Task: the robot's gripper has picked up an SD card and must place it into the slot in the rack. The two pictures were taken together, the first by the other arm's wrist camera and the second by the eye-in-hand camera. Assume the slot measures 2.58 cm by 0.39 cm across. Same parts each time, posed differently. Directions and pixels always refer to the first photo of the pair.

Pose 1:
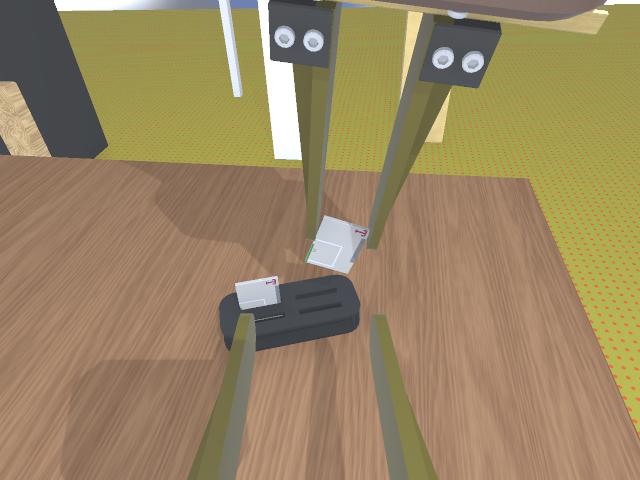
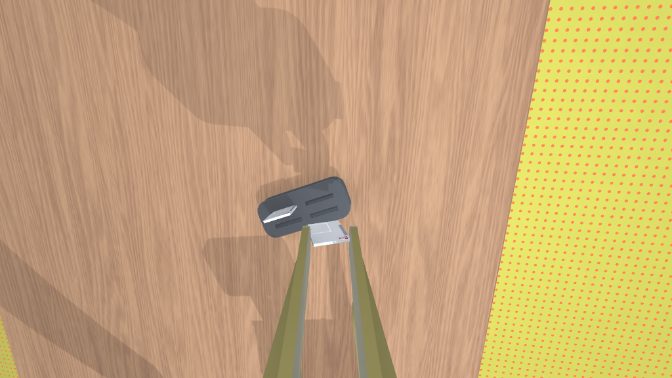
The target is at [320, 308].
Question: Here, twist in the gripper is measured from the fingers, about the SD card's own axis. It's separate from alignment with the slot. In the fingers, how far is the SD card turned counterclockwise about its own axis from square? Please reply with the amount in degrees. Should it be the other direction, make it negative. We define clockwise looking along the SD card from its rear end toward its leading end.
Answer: +3
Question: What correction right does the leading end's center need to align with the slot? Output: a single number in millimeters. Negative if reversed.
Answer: -4.0
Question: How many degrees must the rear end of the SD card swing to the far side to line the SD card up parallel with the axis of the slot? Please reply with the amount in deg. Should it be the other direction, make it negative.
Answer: +4
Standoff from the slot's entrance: 31.2 mm

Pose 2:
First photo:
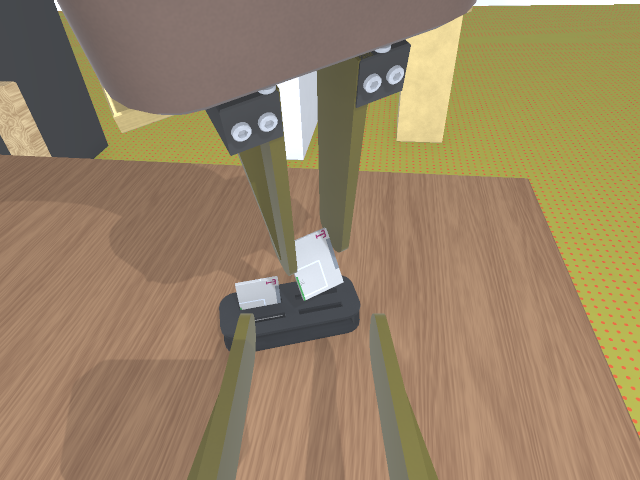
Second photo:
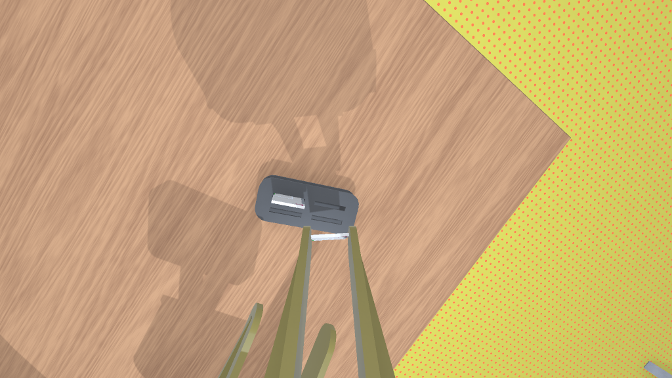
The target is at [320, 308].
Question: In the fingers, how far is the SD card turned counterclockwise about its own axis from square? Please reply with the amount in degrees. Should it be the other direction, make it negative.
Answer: +3
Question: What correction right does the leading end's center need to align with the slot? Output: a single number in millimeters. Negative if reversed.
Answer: -2.0
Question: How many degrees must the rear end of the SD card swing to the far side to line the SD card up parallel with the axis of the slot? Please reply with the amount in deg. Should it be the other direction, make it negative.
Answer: -22
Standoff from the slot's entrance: 21.2 mm

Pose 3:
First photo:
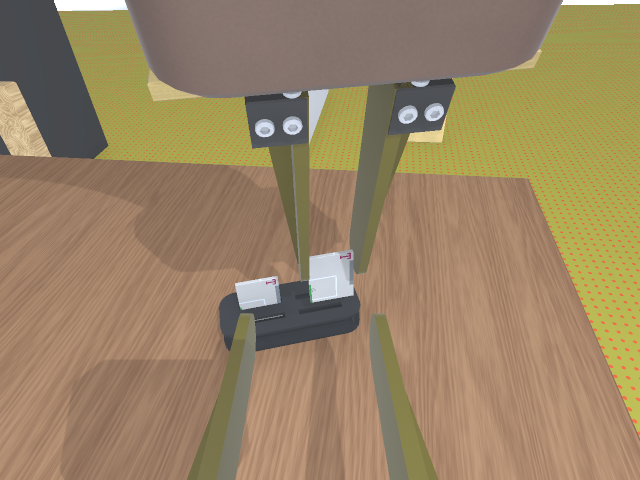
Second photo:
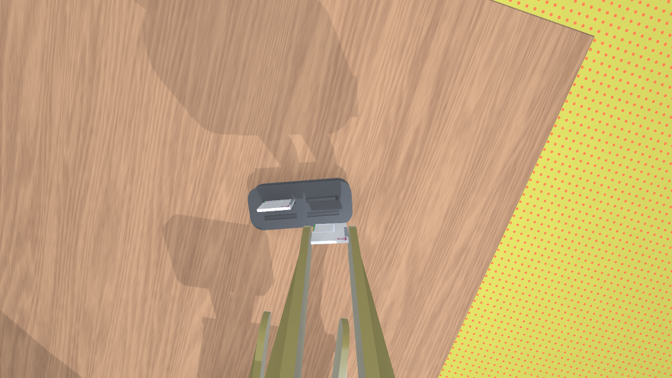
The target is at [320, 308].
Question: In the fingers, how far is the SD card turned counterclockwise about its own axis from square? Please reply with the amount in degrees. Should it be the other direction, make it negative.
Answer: +3
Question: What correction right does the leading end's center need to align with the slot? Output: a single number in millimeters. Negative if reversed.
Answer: -6.4
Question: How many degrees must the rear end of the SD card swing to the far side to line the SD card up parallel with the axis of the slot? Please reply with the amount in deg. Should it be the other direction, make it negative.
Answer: 0
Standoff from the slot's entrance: 12.3 mm
